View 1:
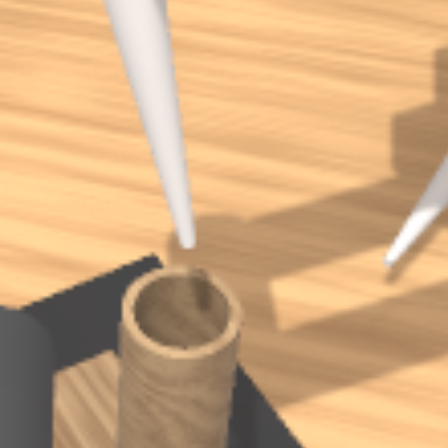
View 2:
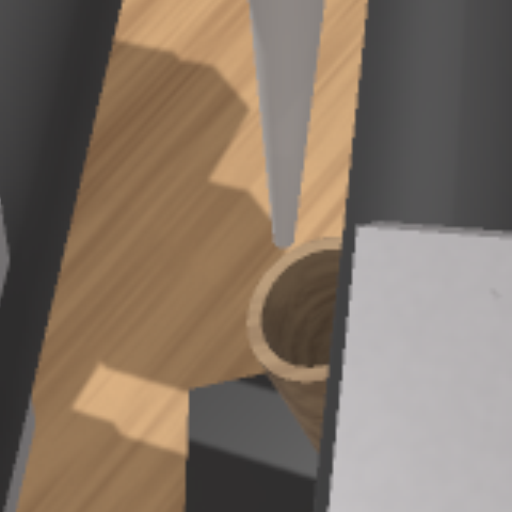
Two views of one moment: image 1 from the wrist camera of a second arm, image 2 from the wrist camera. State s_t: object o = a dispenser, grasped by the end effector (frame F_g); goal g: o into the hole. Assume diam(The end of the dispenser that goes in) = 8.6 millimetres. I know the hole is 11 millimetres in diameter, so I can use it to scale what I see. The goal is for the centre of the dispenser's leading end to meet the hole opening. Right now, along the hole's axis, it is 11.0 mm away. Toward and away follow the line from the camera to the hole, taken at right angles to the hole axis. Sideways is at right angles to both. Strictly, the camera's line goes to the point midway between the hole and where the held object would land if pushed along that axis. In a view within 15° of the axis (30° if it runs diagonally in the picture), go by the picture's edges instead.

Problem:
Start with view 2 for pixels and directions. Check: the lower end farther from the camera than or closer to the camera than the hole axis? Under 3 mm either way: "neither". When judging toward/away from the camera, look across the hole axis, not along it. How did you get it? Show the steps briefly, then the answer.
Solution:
View 2: lower end at (283, 240), hole at (321, 306)
View 1: lower end at (188, 243), hole at (181, 311)
Let g be the gap along the axis, d the offset away from view 2's camera, and s the offset to the right in view 2
s ≈ 0.1 mm
In view 2 it looks 6.1 mm out along the axis: 0.59 g + 0.81 d = 6.1
In view 1 it looks 7.3 mm out along the axis: 0.64 g - 0.67 d + 0.39 s = 7.3
Solving: g = 10.9 mm, d = -0.4 mm
Final answer: neither
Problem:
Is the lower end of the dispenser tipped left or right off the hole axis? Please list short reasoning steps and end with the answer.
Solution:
Lower end at (283, 240)
20 mm back along its center line: (285, 71)
If it were straight, that would be at (201, 97)
The difference has a component of 86.1 px right
At about 13.24 px/mm, that's 86.1 / 13.24 = 6.5 mm
Its tail end leans asin(6.5 / 20) = 19° that way, so its lower end points left
Final answer: left
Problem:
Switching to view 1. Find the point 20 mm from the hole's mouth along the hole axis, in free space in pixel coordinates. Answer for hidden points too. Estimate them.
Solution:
(191, 189)
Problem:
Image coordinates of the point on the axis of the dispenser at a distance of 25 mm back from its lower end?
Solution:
(143, 39)
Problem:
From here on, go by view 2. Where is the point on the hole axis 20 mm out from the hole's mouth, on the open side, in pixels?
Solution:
(245, 175)
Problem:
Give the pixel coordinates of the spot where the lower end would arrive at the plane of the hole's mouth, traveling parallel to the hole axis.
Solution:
(324, 309)
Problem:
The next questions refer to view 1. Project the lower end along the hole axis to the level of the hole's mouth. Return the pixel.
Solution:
(183, 308)
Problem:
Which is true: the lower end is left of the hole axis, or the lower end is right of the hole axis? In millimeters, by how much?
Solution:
right, 0.1 mm
